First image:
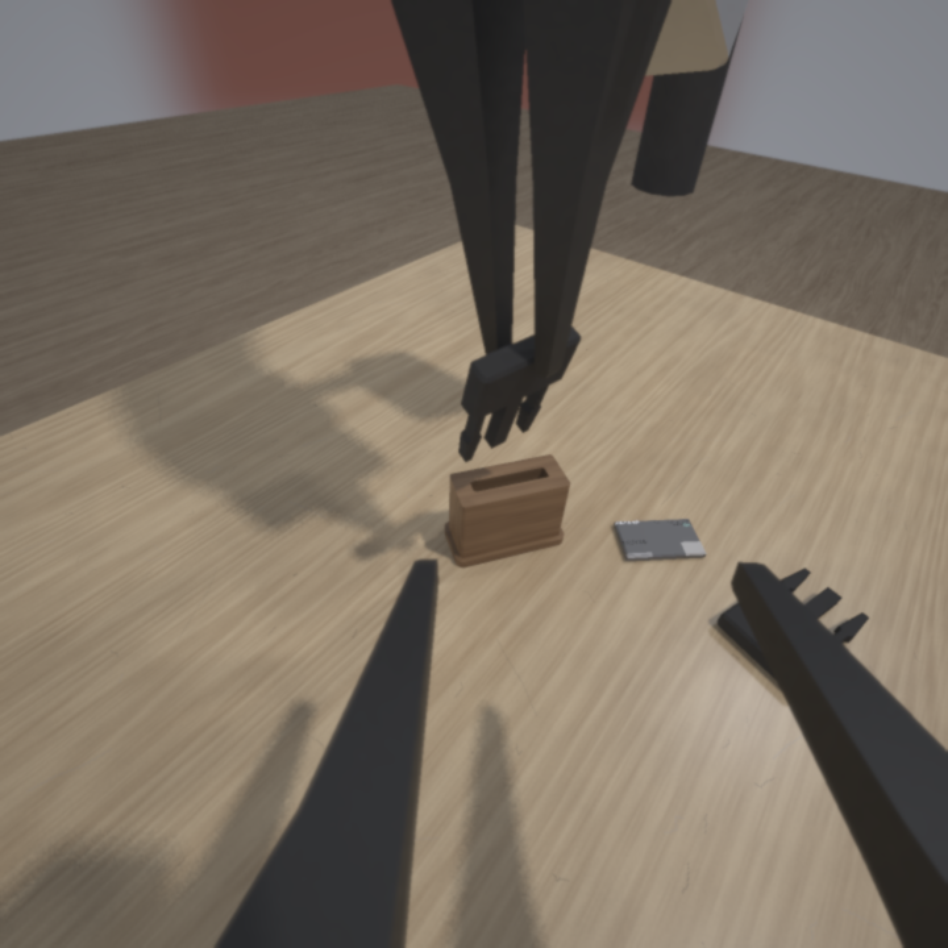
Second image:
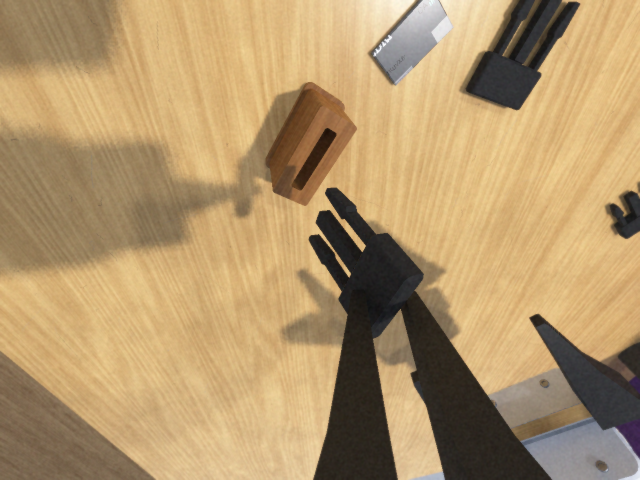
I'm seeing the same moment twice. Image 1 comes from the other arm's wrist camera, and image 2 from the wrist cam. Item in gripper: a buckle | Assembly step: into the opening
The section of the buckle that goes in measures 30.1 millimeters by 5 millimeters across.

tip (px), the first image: [494, 440]
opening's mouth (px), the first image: [510, 479]
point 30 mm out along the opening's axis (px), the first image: [517, 417]
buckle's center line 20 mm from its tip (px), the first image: [506, 407]
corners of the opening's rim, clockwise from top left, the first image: [469, 481], [543, 467], [549, 476], [474, 492]
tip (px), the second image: [321, 215]
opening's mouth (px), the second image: [313, 161]
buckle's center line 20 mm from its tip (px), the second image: [347, 250]
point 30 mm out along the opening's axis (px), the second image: [326, 195]
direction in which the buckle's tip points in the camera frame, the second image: [-0.46, -0.68, 0.57]
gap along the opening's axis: 26.1 mm
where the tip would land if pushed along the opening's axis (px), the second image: [311, 184]
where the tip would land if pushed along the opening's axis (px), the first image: [489, 494]

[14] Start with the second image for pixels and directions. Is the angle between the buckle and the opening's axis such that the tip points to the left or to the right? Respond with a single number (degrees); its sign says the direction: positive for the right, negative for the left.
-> -13.8

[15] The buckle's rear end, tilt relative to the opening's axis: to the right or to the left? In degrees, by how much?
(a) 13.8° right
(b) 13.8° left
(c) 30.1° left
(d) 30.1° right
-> a

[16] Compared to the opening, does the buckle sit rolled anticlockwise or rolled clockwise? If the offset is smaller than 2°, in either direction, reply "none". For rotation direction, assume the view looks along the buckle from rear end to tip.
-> anticlockwise

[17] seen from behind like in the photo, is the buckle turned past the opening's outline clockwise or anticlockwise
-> anticlockwise

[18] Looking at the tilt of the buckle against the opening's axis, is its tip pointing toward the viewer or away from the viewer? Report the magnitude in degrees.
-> 15.0° toward

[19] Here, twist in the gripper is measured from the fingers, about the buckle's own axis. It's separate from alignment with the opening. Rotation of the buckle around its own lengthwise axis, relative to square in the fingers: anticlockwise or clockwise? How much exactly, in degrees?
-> 18.8° clockwise

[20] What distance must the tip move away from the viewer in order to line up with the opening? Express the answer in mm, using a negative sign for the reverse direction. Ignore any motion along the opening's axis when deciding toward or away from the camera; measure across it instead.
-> -10.8

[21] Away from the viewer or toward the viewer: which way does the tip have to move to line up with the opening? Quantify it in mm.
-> 10.8 mm toward

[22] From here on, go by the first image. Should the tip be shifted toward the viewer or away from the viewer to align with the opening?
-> away
